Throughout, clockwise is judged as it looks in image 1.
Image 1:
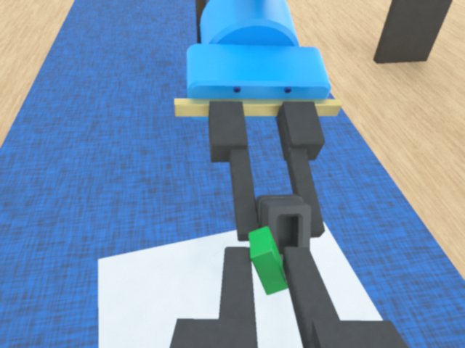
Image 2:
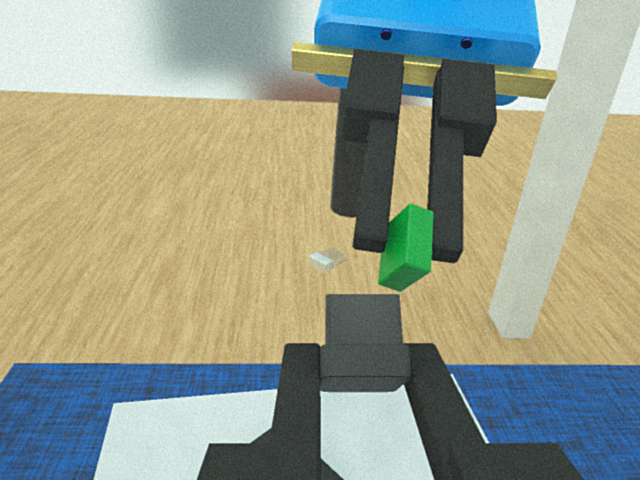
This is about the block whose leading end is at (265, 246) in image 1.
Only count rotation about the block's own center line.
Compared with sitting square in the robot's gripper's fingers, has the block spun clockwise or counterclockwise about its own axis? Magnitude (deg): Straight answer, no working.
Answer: Counterclockwise, 22.0 degrees
